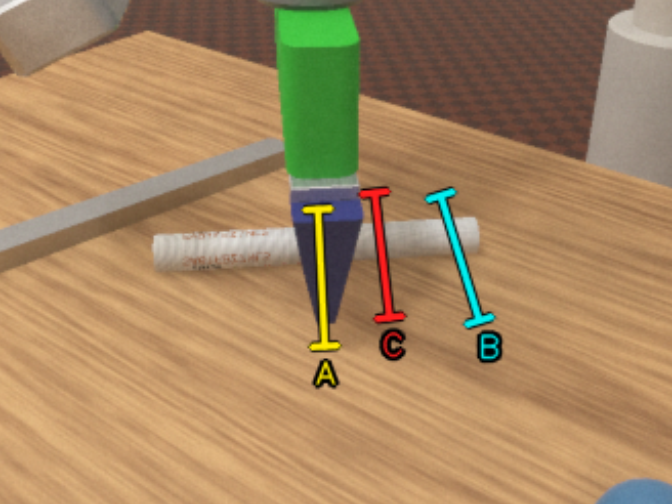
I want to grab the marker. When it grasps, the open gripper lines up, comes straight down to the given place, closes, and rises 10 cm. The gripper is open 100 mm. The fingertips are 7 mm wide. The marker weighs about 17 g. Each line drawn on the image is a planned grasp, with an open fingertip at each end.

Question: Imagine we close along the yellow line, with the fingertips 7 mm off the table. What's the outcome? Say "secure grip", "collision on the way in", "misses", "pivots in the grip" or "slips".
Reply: secure grip
